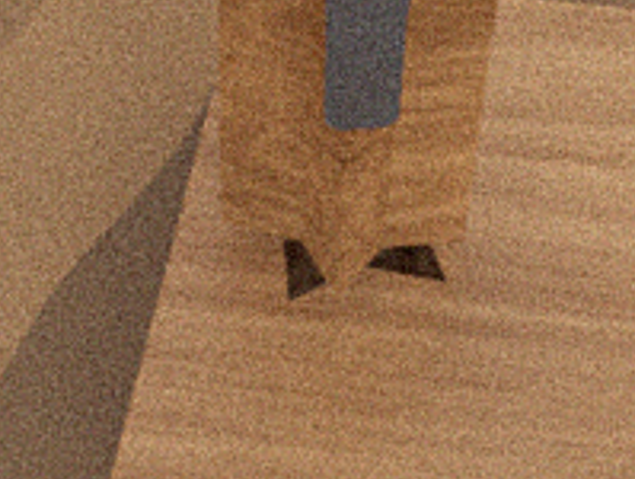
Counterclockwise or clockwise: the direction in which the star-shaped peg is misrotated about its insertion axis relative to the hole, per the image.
counterclockwise
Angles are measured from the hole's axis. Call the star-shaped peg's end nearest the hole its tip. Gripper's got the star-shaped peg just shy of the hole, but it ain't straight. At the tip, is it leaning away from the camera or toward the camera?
Toward
